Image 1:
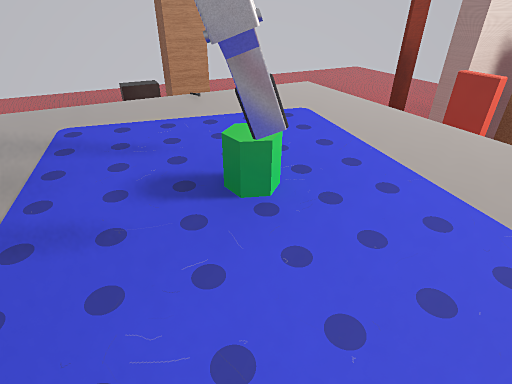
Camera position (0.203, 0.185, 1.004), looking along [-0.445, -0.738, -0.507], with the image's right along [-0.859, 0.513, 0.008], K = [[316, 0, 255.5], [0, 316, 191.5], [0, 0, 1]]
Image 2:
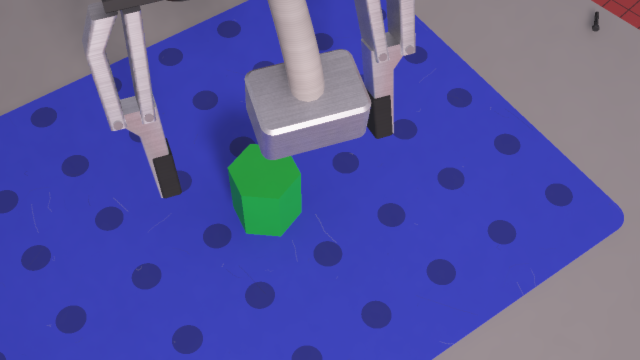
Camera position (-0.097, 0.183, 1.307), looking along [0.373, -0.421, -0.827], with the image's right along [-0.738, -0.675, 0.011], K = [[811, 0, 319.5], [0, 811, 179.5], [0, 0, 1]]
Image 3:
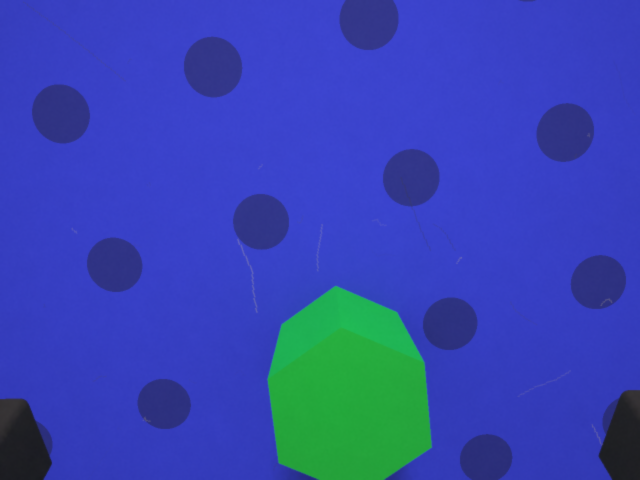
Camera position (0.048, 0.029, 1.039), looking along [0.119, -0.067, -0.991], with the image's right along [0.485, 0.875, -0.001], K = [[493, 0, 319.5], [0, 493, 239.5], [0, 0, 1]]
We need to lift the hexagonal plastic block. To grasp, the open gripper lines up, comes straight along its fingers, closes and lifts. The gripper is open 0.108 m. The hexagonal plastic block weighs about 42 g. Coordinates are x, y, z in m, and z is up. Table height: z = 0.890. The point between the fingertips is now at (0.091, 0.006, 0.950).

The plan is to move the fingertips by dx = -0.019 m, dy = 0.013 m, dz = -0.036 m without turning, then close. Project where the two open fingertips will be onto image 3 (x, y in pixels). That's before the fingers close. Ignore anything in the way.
(121, 275) and (542, 269)

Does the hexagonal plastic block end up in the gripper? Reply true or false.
false

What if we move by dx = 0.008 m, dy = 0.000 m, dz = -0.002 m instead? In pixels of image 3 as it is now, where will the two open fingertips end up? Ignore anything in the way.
(71, 458) and (616, 451)

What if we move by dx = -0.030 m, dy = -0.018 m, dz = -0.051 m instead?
(32, 284) and (406, 278)

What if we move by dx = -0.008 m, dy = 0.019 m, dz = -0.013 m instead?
(129, 331) and (637, 324)

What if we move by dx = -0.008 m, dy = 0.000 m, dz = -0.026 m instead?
(83, 347) and (531, 341)
